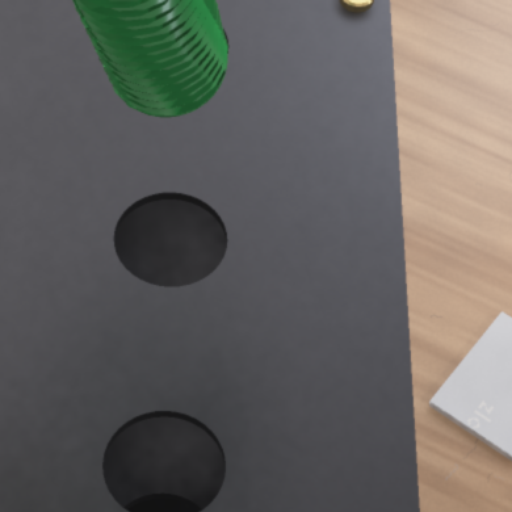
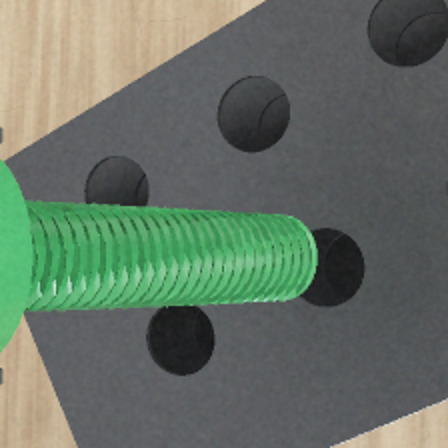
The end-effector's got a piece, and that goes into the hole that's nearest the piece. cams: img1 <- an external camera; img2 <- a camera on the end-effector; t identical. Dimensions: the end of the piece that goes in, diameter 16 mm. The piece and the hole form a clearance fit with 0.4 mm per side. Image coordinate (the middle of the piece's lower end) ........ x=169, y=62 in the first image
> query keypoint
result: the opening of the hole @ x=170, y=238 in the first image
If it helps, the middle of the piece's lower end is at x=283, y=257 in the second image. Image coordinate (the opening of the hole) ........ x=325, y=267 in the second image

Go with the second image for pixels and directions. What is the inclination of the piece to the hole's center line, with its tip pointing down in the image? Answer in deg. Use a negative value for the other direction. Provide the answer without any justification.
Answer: +1

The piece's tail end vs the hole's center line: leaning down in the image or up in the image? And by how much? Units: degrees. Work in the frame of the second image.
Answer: 1° up

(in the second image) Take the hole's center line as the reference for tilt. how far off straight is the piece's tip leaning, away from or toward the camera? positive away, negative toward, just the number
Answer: -20°

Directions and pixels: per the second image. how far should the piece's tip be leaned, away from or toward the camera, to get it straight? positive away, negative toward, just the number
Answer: +20°

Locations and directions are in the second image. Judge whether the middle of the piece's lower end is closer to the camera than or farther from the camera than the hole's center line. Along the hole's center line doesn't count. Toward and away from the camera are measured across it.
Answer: Closer

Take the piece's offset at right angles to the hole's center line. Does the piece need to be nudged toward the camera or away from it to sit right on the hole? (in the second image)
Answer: Away from it
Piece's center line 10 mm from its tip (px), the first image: x=157, y=31
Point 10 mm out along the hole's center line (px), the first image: x=171, y=199
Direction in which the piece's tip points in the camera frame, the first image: [0.12, 0.21, 0.97]
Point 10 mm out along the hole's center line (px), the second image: x=311, y=268
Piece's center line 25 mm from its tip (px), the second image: x=189, y=257
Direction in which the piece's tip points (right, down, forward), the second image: [0.71, 0.00, 0.70]
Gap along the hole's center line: 3.60 cm
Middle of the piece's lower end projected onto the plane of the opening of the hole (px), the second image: x=336, y=257
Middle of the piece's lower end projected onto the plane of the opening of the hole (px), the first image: x=165, y=221

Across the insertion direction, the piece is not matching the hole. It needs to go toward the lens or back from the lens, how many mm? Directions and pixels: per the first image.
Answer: Toward the lens, 3.1 mm.

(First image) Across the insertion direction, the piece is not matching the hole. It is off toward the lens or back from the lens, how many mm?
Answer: Back from the lens, 3.1 mm.
